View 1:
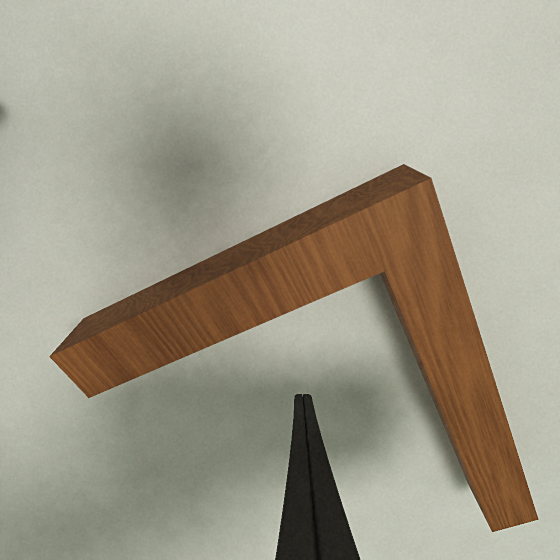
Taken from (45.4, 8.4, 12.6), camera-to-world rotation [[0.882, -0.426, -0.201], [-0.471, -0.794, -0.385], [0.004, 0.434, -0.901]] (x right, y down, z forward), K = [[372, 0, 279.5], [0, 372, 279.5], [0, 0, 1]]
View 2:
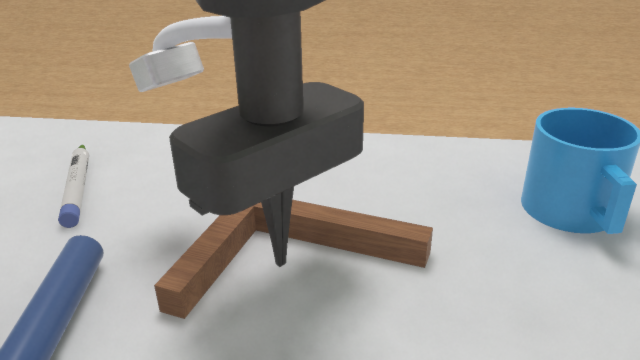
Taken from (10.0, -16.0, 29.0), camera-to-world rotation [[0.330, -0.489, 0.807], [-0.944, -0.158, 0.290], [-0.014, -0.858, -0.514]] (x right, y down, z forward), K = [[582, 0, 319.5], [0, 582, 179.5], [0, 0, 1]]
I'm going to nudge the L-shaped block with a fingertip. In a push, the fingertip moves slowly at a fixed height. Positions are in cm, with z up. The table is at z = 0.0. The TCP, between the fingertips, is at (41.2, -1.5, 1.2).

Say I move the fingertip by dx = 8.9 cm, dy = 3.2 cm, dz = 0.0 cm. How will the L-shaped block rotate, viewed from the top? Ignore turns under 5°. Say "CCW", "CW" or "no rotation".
no rotation

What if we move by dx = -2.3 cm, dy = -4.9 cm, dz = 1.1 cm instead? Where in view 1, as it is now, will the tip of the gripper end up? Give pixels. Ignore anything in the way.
(307, 511)

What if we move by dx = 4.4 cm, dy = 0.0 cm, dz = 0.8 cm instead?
(413, 369)

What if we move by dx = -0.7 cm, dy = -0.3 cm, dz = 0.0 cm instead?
(291, 409)
